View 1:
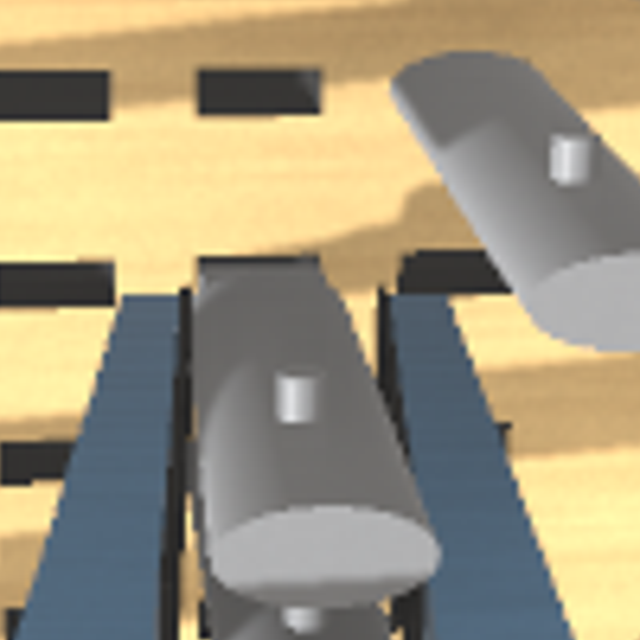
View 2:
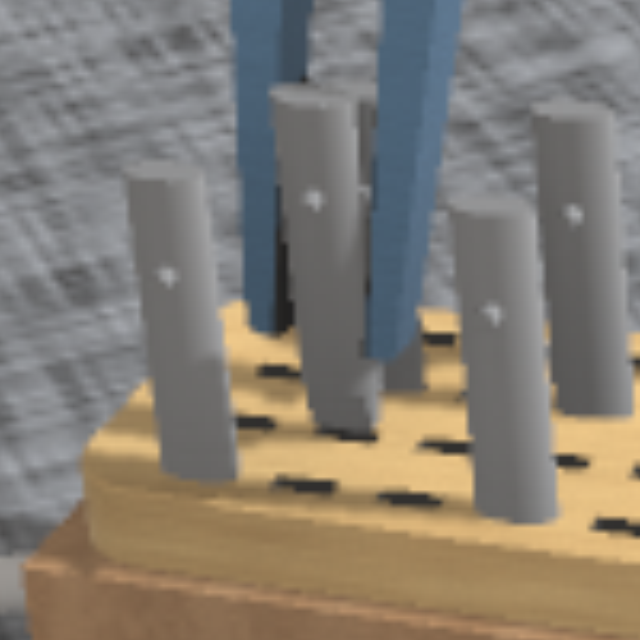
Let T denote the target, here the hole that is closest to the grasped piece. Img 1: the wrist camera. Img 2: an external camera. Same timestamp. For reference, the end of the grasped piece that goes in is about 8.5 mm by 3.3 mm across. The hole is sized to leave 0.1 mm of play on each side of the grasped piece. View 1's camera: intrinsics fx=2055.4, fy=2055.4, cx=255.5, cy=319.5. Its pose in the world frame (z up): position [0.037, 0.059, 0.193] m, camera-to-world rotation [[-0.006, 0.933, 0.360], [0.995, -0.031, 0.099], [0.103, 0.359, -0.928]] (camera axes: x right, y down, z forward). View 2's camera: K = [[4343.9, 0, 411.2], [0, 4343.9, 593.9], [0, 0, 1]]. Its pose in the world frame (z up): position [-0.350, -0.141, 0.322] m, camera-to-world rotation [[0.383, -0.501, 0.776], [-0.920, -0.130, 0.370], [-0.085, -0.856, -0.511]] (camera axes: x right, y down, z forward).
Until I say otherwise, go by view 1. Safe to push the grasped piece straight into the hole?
Not yet. Swing the grasped piece's rear end 5° away from the viewer, pivoting on its tip. Then guide it straight in.
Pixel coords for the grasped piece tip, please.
(259, 287)
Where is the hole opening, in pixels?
(257, 279)
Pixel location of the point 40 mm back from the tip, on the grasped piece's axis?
(311, 499)
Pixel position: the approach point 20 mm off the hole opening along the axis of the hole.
(291, 390)
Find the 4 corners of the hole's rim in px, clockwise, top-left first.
(195, 257), (319, 253), (318, 300), (196, 304)
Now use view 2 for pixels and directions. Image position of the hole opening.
(347, 434)
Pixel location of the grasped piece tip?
(345, 422)
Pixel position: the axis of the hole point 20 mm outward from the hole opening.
(332, 294)
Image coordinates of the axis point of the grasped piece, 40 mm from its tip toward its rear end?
(317, 149)
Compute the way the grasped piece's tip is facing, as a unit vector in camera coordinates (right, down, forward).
[0.08, 0.81, 0.59]
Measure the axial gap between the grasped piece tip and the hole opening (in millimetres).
1.7 mm
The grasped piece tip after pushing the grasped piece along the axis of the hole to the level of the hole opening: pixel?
(347, 434)
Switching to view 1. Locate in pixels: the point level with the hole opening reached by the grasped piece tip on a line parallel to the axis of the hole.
(257, 278)
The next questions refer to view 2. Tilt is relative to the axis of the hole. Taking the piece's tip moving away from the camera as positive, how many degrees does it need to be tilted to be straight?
-5°
